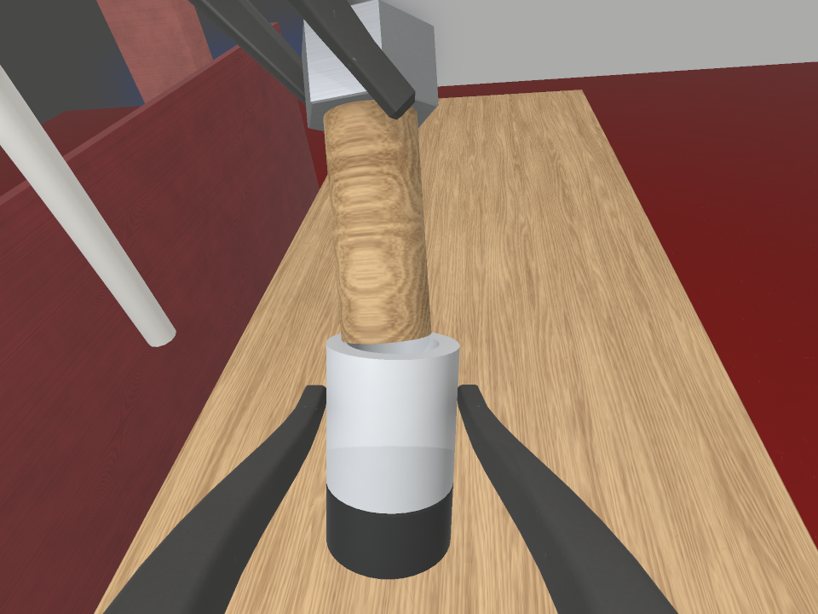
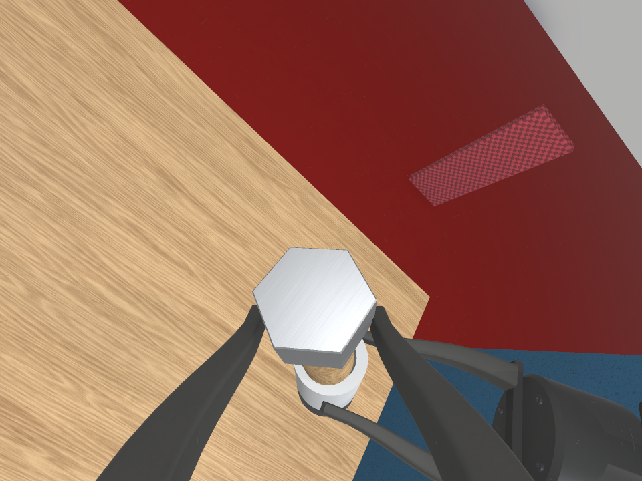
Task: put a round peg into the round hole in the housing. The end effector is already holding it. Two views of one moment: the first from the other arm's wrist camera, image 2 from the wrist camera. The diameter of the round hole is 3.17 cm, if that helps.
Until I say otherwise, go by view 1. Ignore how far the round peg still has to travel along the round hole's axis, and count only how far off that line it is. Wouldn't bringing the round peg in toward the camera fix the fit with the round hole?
Yes
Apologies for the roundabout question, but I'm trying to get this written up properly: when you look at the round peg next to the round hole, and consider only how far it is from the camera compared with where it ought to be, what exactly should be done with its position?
Move it closer to the camera
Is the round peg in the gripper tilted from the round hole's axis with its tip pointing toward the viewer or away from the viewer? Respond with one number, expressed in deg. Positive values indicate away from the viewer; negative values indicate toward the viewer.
-4
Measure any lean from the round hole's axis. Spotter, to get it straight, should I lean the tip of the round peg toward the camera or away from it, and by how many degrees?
Away from the camera, 4°
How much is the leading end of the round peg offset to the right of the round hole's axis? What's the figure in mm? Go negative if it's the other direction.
-2.3
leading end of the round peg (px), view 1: [386, 335]
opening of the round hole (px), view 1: [393, 341]
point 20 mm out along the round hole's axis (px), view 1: [394, 283]
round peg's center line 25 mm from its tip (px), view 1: [381, 263]
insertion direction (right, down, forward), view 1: [-0.03, 0.99, 0.15]
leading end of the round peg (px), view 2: [328, 357]
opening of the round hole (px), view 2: [330, 355]
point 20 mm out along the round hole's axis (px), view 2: [332, 344]
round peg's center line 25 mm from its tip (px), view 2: [325, 347]
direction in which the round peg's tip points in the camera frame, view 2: [0.08, 0.52, 0.85]
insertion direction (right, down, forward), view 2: [-0.01, 0.58, 0.82]
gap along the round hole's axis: 1.9 mm
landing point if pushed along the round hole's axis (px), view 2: [328, 358]
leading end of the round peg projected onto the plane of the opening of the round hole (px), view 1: [386, 341]
